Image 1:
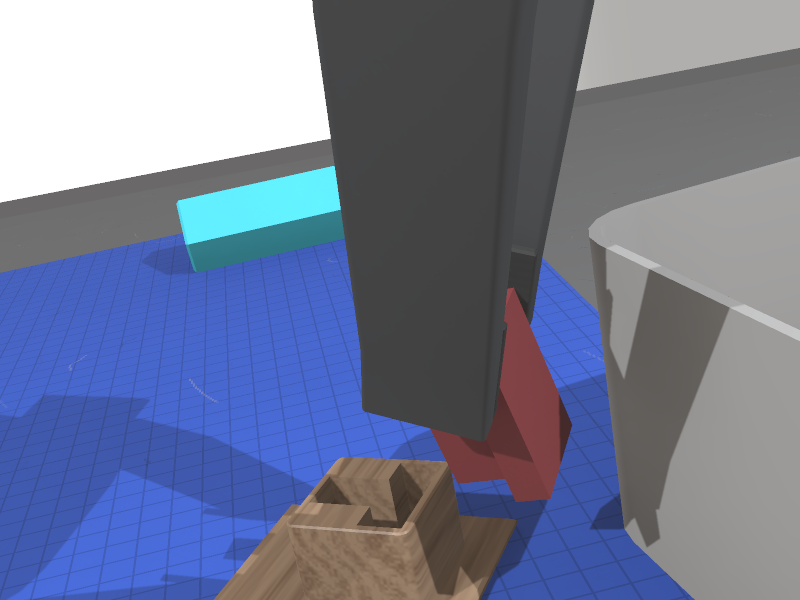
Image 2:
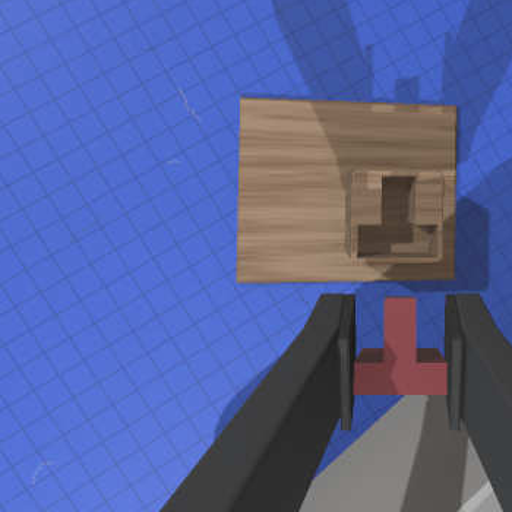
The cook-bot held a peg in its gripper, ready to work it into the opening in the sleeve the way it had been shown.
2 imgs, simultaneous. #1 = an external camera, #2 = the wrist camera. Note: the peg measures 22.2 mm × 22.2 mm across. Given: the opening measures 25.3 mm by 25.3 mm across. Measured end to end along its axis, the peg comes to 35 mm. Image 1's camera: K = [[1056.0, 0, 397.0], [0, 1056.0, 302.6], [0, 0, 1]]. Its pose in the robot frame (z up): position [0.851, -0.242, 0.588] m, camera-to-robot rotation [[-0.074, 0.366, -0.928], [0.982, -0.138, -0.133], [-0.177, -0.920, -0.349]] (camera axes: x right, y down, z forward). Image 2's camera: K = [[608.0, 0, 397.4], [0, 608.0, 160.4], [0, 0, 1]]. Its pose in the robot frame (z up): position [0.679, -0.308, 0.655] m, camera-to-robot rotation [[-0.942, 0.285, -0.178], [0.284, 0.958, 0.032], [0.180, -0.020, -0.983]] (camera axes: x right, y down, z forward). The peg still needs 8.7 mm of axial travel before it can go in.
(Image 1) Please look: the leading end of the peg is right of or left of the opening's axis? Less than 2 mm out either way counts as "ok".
Right
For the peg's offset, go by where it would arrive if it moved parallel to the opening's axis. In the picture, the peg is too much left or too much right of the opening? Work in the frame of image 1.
Too much right
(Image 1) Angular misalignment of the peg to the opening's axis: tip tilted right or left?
Right
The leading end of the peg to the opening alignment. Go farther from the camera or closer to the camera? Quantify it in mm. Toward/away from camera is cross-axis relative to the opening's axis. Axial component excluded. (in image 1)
Farther, 15.2 mm
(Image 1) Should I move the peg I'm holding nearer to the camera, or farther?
I should move it farther.
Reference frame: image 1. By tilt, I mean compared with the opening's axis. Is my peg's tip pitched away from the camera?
Yes.
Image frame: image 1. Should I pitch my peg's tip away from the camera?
No.
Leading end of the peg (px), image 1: (511, 465)
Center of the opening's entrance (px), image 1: (370, 492)
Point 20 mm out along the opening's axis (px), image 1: (352, 412)
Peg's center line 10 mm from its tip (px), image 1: (493, 428)
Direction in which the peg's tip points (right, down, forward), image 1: [0.40, 0.82, 0.42]
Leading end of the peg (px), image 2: (399, 334)
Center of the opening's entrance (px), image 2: (398, 217)
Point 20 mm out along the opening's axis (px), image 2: (411, 222)
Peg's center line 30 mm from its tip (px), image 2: (400, 344)
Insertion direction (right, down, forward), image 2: [-0.18, 0.02, 0.98]
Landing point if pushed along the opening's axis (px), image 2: (394, 327)
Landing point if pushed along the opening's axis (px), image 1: (517, 502)
